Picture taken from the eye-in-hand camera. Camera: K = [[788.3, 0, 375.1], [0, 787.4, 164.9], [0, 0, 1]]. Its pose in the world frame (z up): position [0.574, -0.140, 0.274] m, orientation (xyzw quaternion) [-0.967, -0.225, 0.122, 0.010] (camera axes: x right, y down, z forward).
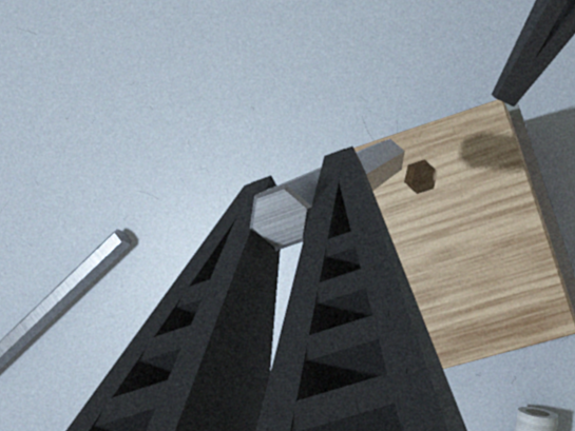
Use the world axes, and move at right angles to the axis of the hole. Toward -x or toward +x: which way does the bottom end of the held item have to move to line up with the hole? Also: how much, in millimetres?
3.5 mm +x

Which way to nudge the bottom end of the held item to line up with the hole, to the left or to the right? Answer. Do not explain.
right

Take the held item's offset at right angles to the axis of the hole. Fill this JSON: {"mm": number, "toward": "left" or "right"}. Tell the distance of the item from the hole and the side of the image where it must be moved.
{"mm": 2.6, "toward": "right"}

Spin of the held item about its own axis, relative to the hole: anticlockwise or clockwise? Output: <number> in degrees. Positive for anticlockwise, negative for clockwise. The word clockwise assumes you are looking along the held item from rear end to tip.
1

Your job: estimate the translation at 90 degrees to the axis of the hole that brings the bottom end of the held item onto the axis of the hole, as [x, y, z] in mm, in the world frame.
[3.5, -1.2, 0.0]

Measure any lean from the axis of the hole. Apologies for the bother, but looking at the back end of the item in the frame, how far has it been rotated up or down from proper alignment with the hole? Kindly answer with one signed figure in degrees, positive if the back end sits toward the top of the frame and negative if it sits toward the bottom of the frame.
-10°

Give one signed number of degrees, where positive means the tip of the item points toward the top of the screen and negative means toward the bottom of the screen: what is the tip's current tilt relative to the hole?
10

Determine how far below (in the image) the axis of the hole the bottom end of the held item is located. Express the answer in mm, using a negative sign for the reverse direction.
-2.7

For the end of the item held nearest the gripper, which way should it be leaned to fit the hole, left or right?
left

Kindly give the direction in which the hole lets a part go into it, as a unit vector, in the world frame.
[0.00, 0.00, -1.00]
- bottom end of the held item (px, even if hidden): (387, 157)
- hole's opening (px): (420, 176)
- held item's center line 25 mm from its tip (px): (365, 169)
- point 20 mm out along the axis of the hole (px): (404, 171)
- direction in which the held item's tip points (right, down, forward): [0.18, -0.10, 0.98]
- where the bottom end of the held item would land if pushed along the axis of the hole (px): (410, 165)
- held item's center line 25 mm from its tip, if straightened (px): (357, 145)
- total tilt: 11 degrees
